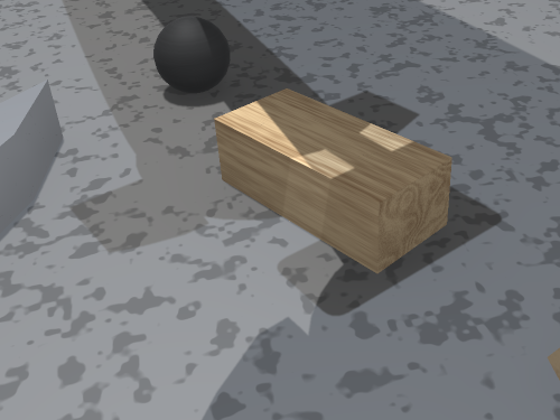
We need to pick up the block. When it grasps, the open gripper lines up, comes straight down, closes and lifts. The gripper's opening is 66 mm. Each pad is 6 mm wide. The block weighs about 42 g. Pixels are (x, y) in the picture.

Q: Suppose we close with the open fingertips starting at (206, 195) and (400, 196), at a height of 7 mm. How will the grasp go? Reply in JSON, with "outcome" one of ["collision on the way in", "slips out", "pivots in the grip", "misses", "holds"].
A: {"outcome": "collision on the way in"}
